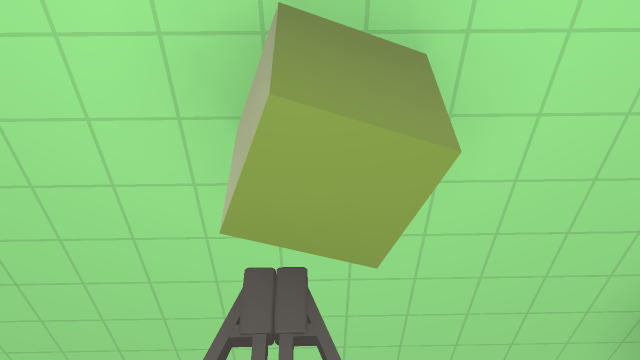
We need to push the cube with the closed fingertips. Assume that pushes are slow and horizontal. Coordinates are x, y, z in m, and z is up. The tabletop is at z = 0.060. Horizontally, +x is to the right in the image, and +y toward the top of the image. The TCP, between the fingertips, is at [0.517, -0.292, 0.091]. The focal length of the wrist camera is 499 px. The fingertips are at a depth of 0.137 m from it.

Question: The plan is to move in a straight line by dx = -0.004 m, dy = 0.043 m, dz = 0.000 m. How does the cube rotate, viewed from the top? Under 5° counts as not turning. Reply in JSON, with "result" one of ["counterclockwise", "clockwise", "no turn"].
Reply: {"result": "clockwise"}

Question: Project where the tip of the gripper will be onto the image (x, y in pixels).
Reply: [246, 153]

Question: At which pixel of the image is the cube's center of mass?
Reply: [328, 138]

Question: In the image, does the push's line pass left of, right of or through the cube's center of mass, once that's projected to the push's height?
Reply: Left of it
